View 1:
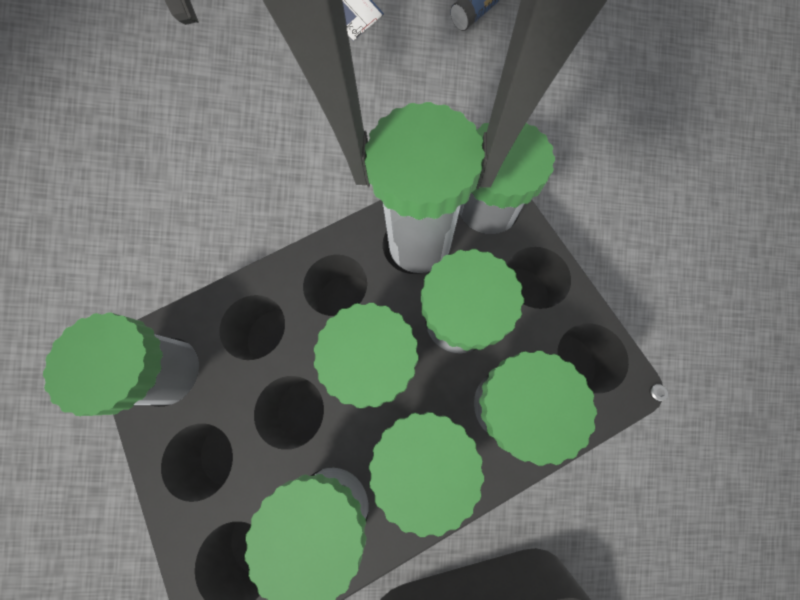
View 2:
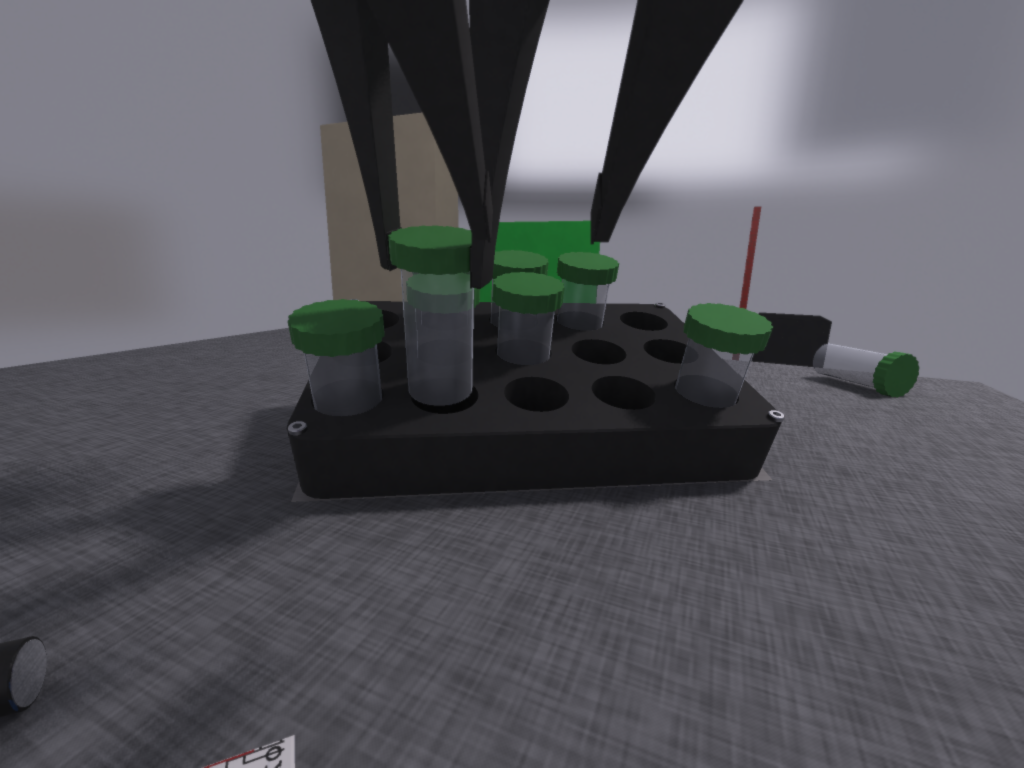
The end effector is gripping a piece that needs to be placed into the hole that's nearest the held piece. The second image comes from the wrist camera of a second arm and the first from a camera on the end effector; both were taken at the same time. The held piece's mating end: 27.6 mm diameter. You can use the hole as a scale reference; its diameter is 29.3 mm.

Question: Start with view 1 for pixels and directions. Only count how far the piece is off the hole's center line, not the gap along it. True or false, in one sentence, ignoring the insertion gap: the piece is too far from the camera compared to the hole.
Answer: False, it is not too far from the camera.

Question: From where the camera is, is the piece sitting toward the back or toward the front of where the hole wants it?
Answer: front

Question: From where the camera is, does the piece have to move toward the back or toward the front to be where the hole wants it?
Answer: back

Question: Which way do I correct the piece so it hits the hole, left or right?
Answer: left
